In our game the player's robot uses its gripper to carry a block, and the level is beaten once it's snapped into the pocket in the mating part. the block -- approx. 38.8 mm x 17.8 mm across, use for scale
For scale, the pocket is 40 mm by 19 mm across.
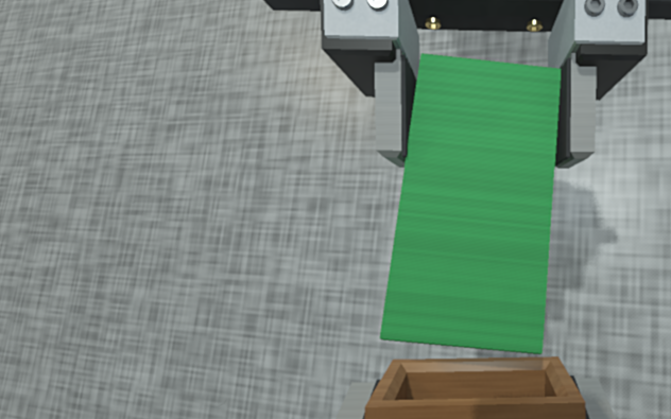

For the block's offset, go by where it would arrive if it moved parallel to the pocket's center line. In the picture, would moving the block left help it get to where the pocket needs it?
No

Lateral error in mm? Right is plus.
-3.6 mm

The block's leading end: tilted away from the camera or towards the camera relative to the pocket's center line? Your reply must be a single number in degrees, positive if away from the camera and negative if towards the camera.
-14

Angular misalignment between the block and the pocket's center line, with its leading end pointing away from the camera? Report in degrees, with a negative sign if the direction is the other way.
-14

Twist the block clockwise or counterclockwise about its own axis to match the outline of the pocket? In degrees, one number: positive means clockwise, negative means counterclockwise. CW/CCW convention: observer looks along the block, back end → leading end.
-1

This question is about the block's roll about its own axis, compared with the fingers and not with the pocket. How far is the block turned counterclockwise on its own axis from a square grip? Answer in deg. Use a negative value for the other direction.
0
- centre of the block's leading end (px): [462, 344]
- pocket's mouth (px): [476, 378]
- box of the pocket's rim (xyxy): [392, 363, 559, 396]
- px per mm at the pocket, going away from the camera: 1.6
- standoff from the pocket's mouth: 0.96 cm
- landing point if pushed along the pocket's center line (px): [462, 380]
